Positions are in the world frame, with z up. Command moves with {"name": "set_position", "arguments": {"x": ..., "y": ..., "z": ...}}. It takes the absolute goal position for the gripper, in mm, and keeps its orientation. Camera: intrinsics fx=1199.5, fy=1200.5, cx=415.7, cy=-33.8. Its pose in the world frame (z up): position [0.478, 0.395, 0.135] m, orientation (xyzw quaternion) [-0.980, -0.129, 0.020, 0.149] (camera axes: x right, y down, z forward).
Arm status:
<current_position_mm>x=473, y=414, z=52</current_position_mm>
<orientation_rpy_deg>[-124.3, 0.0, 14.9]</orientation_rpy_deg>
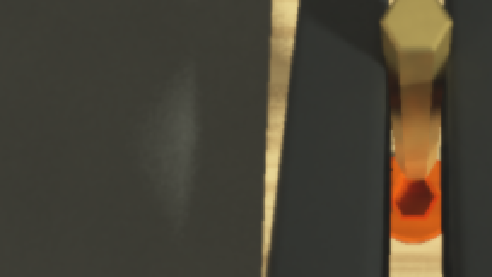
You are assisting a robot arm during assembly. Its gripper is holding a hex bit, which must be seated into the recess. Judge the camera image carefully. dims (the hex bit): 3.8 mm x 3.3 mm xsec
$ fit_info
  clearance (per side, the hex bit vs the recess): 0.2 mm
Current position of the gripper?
x=473, y=414, z=52
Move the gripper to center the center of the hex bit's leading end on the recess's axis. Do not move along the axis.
{"name": "set_position", "arguments": {"x": 473, "y": 412, "z": 52}}
